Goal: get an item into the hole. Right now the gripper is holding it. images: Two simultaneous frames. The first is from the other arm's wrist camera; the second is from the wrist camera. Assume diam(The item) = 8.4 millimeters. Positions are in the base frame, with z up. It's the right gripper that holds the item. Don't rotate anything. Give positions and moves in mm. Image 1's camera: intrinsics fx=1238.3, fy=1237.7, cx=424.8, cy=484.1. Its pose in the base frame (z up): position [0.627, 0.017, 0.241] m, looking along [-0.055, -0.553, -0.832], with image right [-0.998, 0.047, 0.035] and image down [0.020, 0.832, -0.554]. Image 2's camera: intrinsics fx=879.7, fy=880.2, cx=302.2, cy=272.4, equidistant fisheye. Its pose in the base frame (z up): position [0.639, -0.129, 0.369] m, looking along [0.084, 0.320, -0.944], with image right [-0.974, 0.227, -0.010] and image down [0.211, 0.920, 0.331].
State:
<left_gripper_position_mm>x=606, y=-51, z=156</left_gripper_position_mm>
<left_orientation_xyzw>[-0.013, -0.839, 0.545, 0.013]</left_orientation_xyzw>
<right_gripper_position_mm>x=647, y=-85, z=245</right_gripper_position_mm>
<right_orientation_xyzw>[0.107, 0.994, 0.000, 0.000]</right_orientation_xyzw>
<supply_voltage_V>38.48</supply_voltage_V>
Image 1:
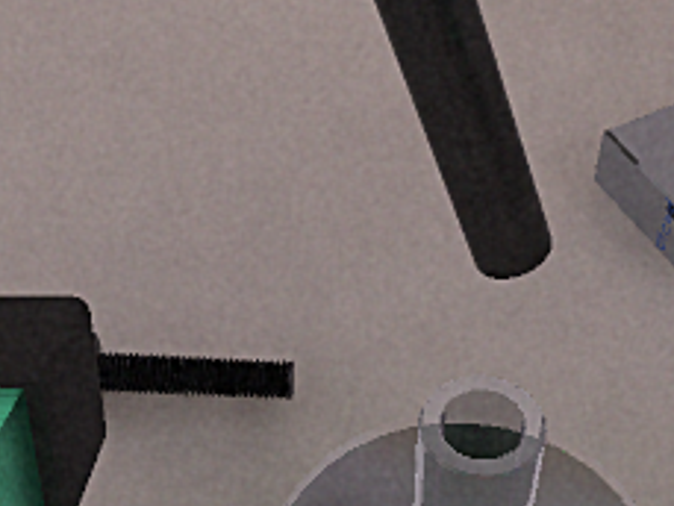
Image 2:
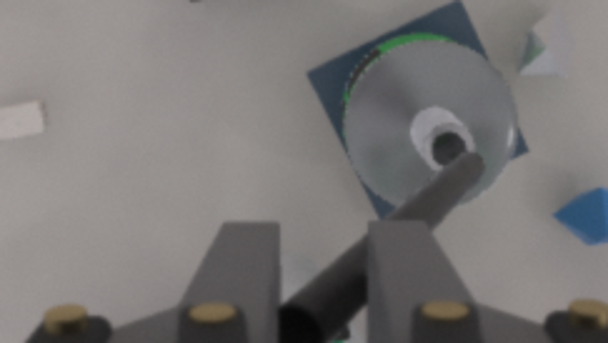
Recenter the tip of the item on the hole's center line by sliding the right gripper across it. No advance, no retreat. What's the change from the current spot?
x=1, y=1, z=0
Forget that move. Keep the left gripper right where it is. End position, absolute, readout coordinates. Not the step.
x=606, y=-51, z=156
